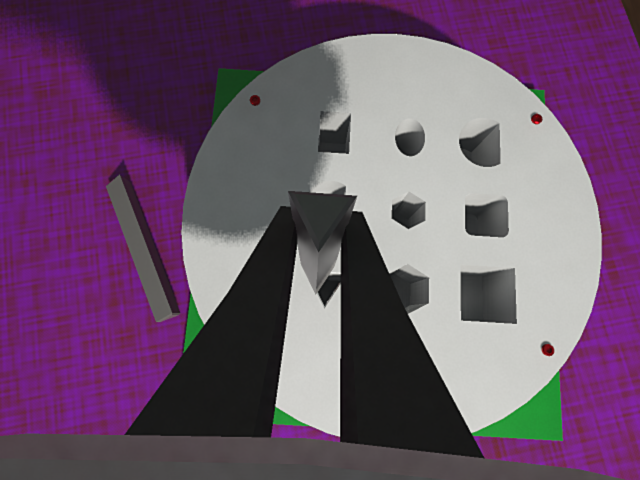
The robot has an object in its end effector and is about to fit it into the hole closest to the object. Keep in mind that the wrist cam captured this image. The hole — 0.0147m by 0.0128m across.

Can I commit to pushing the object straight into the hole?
No. Swing the object's top 2° down in the image, pivoting on its tip. Move the object 3.5 mm right and 2.0 mm down in the image. Then slide it straight in.
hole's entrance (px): [325, 283]
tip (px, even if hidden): [317, 275]
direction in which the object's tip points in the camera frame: [-0.02, 0.23, 0.97]
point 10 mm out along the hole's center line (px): [326, 281]
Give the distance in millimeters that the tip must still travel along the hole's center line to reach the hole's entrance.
Hard to tell when looking along the axis: probably 0 to 13 mm. A look from the side would settle it.
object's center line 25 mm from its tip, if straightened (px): [317, 267]
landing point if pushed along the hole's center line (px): [316, 278]
